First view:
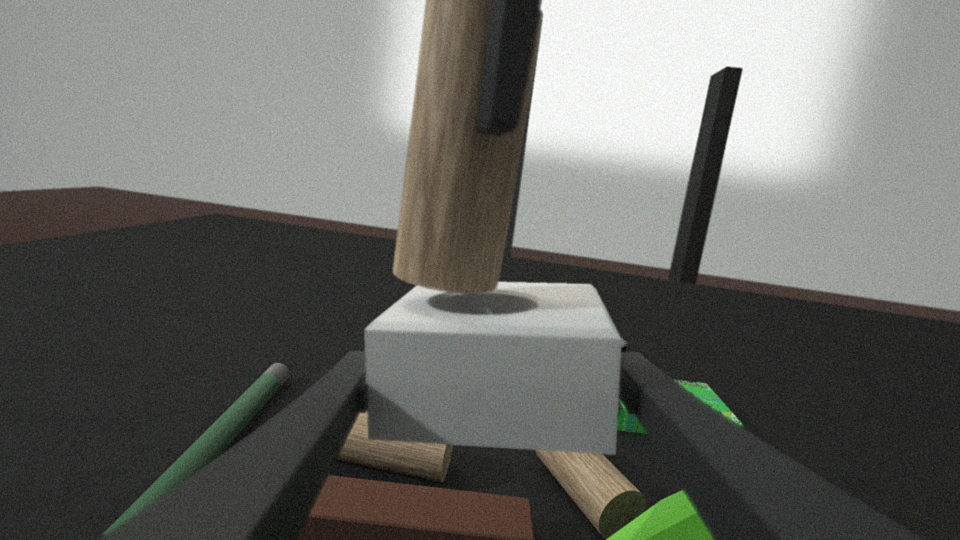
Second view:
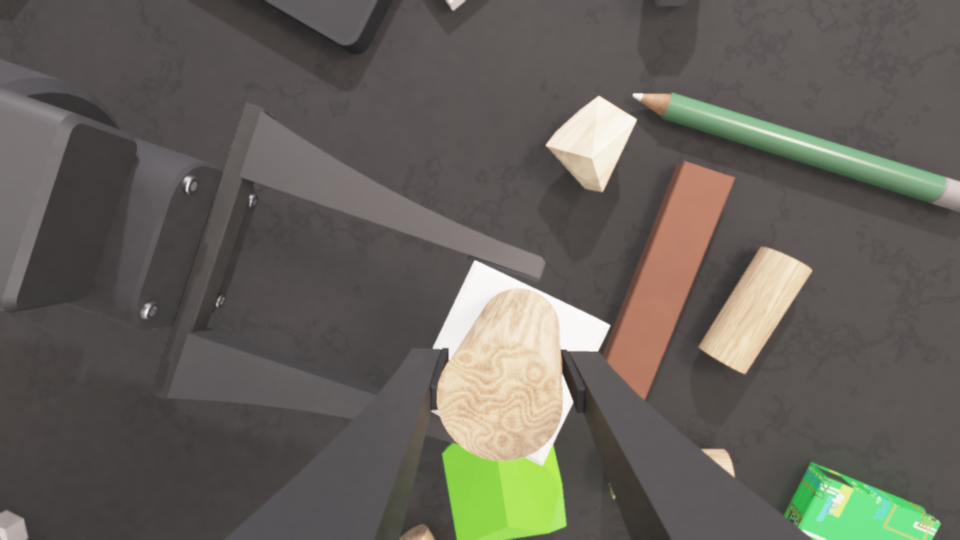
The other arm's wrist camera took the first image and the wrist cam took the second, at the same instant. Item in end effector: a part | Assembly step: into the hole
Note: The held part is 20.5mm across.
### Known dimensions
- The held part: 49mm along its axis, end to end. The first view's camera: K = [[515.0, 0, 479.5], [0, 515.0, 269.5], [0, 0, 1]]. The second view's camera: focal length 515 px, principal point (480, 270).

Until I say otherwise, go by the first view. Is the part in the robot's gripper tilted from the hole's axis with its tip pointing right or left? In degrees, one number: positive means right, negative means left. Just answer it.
-9
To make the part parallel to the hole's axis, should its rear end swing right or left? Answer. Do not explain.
Left
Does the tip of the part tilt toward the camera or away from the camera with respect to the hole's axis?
Away
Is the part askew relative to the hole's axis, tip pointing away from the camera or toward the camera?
Away
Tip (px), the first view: (445, 276)
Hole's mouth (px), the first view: (484, 300)
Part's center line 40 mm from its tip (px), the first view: (477, 60)
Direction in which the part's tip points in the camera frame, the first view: [-0.15, 0.96, 0.23]
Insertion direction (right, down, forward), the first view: [0.00, 0.99, 0.16]
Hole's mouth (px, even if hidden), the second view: (509, 352)
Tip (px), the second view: (519, 327)
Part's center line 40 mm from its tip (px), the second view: (504, 382)
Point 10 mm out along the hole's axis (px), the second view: (510, 359)
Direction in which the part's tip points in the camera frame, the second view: [0.14, -0.13, 0.98]
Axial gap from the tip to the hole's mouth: 4.7 mm
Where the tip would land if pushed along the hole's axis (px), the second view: (518, 325)
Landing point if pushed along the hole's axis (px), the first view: (446, 300)
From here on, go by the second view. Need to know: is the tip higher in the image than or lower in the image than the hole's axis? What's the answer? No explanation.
Higher
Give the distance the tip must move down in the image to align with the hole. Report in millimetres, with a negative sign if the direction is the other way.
7.2
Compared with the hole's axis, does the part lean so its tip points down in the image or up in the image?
Up
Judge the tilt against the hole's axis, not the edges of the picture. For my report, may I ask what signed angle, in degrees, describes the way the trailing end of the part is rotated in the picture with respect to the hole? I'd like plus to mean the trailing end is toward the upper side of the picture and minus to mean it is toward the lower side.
-7°
